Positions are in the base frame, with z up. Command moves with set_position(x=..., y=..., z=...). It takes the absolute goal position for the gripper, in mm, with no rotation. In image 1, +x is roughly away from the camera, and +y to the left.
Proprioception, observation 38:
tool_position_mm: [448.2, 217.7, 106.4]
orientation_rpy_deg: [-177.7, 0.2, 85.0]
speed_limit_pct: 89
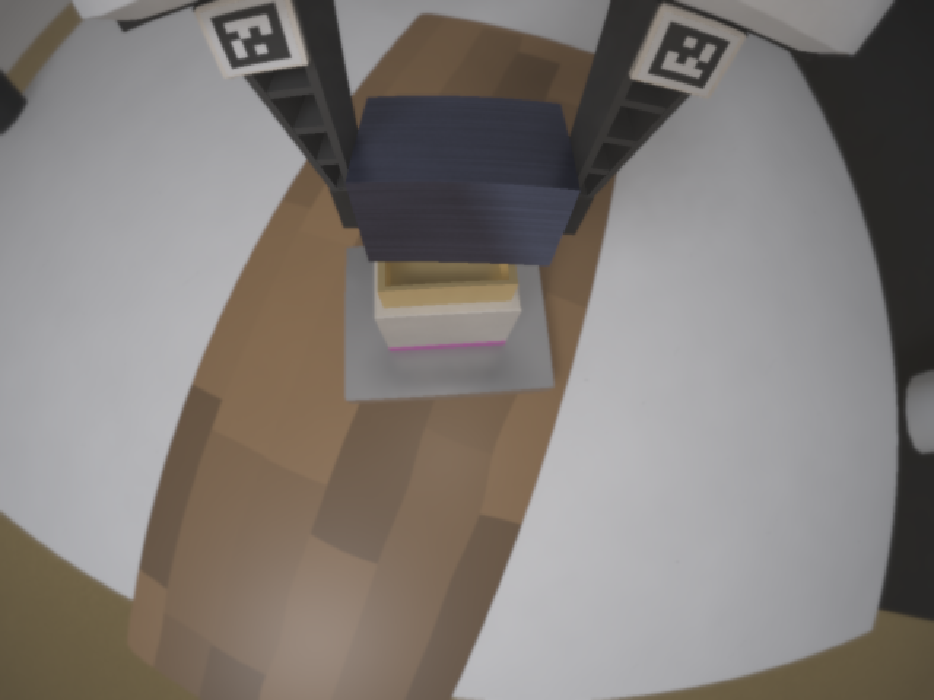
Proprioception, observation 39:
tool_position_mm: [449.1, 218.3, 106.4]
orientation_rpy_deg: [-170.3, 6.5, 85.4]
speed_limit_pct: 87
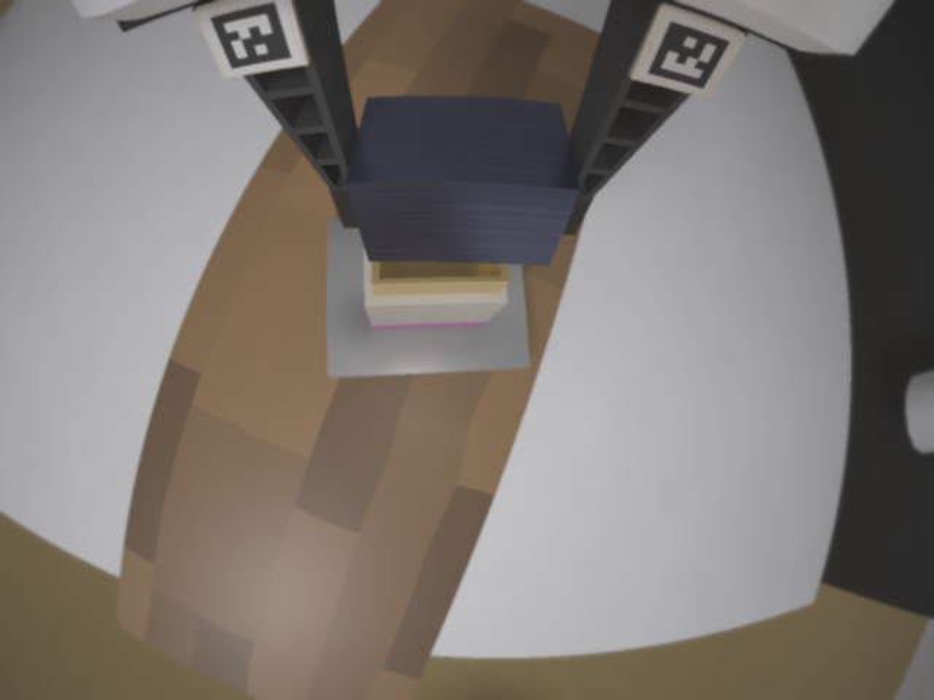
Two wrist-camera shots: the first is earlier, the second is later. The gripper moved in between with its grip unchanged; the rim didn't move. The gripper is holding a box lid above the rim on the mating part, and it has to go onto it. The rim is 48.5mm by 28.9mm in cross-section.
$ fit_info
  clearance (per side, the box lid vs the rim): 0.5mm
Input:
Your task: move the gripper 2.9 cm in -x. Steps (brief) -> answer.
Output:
Now at [449.1, 218.3, 106.4]
Move by [-29.0, 0.0, 0.0]
x: 449.1 - 29.0 = 420.1
y: 218.3 + 0.0 = 218.3
z: 106.4 + 0.0 = 106.4
=> set_position(x=420.1, y=218.3, z=106.4)
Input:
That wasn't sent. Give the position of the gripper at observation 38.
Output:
[448.2, 217.7, 106.4]
